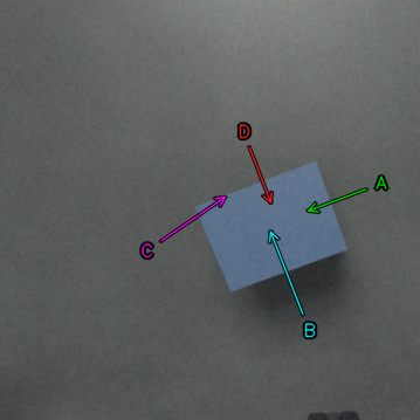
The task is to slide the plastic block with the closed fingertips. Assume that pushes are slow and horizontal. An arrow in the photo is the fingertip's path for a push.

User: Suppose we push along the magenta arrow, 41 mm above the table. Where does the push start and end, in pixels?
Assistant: From (160, 241) to (225, 197)

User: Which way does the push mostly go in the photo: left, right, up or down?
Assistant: right

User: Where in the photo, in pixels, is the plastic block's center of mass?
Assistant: (276, 223)

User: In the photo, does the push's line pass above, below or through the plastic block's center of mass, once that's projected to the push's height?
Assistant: Above it

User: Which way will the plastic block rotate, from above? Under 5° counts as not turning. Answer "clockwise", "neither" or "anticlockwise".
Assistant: clockwise
